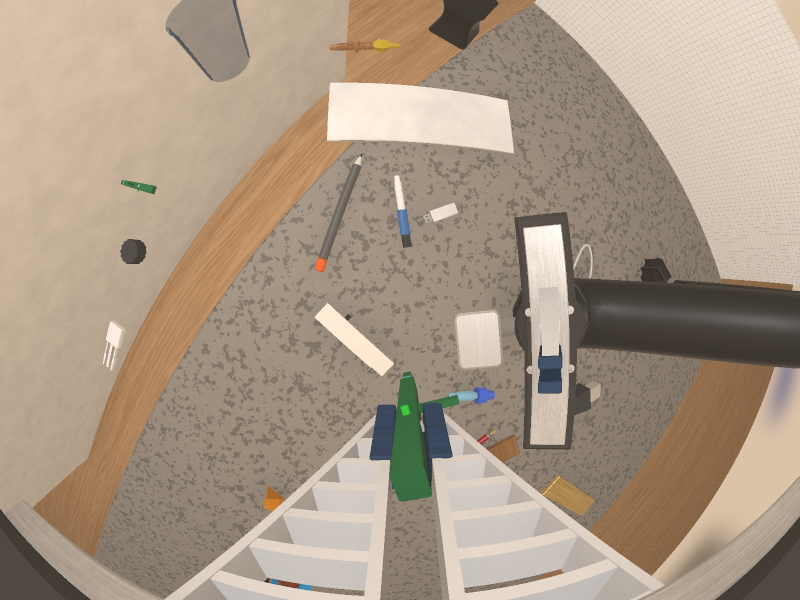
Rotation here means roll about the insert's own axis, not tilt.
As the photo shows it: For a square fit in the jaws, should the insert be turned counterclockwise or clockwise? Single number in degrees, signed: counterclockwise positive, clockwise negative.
-12
